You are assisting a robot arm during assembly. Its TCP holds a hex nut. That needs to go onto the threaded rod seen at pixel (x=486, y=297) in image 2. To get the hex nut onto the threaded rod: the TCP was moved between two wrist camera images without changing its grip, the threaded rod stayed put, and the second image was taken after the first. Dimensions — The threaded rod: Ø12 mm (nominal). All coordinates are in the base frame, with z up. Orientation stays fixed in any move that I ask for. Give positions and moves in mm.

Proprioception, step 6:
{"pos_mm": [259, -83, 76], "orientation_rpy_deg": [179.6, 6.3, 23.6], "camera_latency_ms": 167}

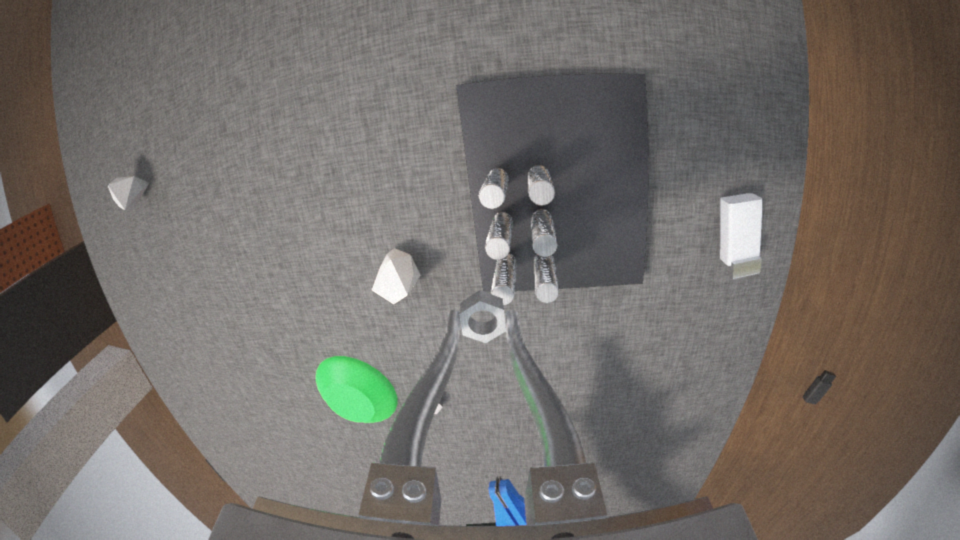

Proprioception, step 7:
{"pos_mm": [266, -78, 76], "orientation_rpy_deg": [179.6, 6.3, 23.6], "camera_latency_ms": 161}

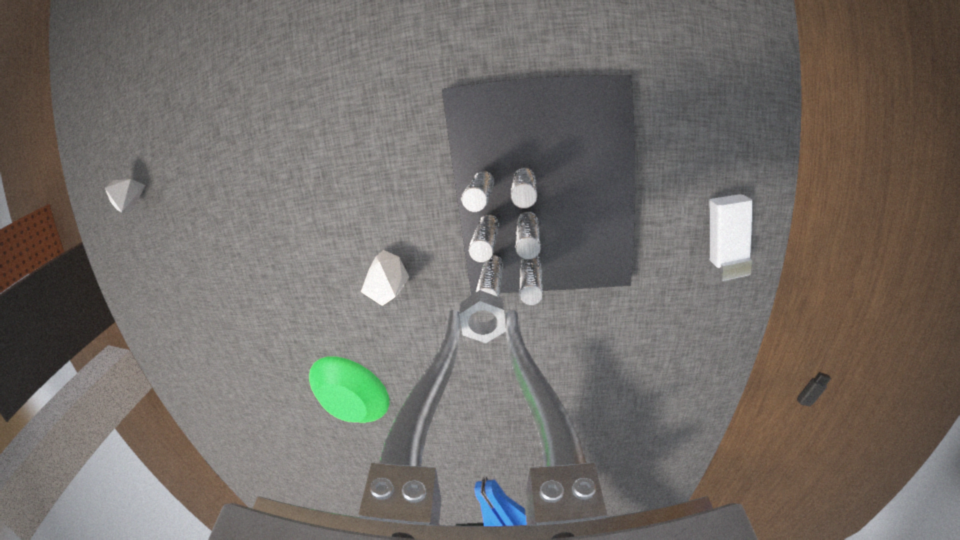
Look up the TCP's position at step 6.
[259, -83, 76]
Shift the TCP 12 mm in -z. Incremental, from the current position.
[0, 0, -12]
